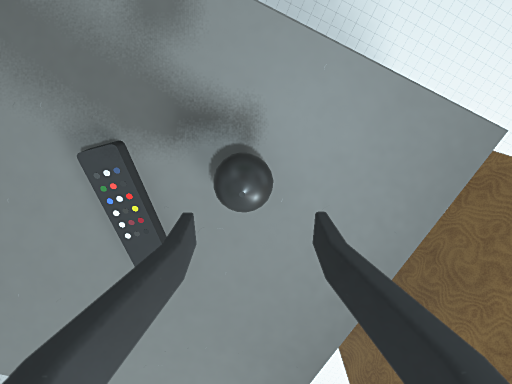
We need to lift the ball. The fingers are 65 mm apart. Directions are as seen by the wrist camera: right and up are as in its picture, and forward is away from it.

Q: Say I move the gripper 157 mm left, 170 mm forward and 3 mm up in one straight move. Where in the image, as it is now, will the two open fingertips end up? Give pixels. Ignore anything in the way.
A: [94, 206] and [149, 206]

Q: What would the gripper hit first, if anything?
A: Nothing

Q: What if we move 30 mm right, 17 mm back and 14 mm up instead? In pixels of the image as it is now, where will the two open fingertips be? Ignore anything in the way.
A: [249, 205] and [383, 204]

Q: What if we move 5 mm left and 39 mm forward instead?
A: [200, 221] and [294, 221]

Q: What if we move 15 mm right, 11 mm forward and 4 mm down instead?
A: [225, 234] and [335, 233]

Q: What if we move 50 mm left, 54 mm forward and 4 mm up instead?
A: [143, 214] and [230, 214]
